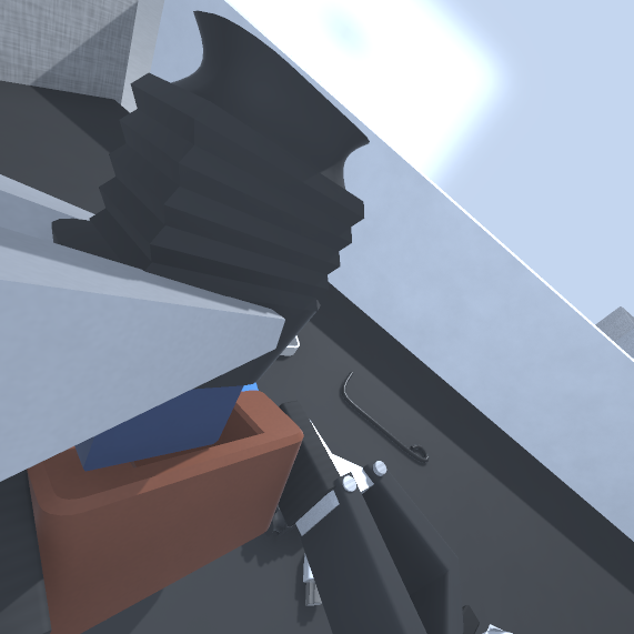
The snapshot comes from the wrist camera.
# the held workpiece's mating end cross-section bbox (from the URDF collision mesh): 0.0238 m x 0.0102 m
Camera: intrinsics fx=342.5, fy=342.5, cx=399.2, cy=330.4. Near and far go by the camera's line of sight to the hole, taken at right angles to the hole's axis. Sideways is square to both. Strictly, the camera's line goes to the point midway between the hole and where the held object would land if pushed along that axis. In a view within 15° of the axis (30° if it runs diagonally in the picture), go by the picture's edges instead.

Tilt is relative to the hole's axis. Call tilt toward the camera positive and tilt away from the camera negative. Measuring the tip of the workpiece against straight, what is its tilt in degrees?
-3°
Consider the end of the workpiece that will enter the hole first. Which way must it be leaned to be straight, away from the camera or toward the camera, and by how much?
Toward the camera, 3°
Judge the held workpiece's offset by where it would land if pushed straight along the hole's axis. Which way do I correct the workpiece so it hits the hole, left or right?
right
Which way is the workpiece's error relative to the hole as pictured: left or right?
Left
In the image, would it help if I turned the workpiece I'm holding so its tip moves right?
Yes
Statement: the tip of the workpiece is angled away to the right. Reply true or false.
false
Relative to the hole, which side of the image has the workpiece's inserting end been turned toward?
Left
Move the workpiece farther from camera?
Yes
